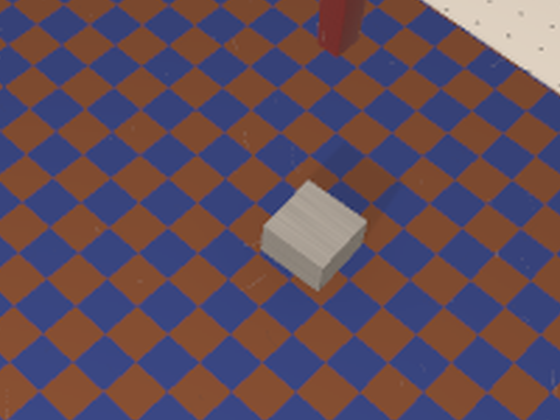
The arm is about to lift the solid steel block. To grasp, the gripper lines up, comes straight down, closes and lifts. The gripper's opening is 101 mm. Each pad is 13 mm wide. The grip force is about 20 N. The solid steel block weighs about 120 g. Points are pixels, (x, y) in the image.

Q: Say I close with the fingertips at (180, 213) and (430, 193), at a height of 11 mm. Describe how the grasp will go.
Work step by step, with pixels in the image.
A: Way in: clear.
The fingers overlap it by 7 mm from their tips.
They meet a corner or a slope.
That's too steep for friction to hold.
Answer: It slips out as the fingers close.
